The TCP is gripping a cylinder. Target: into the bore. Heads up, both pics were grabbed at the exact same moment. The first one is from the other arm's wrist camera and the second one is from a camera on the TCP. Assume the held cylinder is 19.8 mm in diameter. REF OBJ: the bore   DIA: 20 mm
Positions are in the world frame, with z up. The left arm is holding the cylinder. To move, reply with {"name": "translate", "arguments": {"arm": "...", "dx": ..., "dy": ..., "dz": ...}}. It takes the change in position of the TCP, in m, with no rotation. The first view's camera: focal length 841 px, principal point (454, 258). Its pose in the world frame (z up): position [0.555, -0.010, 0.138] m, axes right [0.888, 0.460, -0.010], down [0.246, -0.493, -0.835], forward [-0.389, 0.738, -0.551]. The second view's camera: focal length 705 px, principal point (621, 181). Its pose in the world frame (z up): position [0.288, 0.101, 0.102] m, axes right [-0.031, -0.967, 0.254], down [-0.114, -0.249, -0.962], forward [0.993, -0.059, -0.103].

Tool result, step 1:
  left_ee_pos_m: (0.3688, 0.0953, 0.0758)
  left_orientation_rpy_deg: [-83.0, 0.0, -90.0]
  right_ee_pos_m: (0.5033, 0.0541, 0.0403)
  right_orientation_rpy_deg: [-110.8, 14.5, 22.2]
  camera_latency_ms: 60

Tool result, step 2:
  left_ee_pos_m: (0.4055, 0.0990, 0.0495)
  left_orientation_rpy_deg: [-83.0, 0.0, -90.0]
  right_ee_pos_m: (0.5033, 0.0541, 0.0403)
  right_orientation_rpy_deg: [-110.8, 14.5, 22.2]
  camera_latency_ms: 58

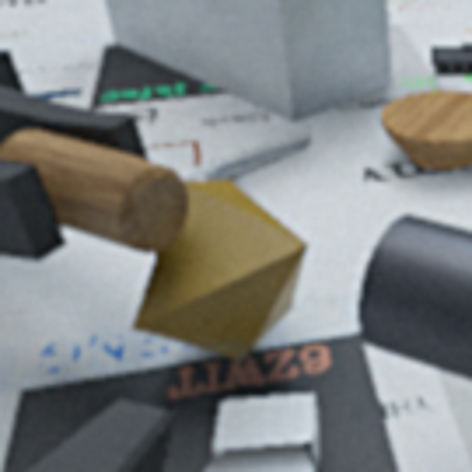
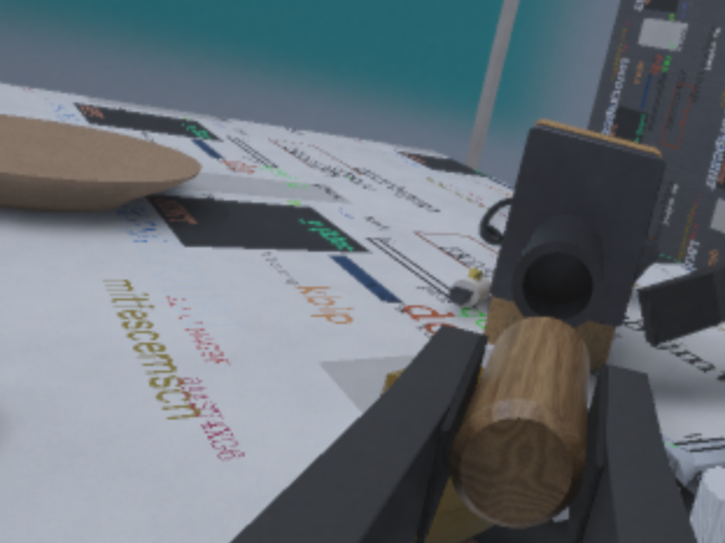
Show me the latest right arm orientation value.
[-110.8, 14.5, 22.2]

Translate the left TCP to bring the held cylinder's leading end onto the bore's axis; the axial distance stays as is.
{"name": "translate", "arguments": {"arm": "left", "dx": 0.0000, "dy": 0.0000, "dz": -0.0001}}

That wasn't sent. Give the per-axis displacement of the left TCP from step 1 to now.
(0.0367, 0.0037, -0.0263)

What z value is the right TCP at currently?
0.0403
